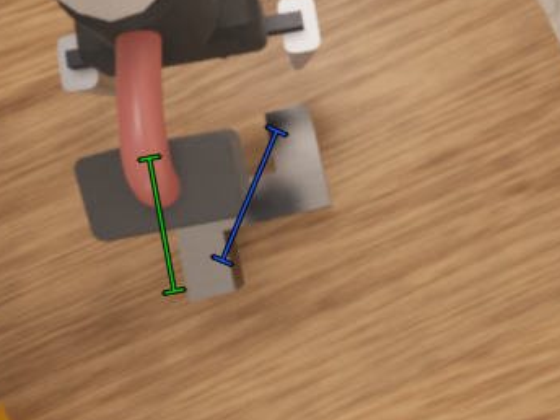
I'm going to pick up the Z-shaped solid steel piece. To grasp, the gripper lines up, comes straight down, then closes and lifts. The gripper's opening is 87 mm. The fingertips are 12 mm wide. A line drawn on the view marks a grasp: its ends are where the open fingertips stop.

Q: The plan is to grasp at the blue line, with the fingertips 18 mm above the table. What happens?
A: A finger hits the Z-shaped solid steel piece on the way in.
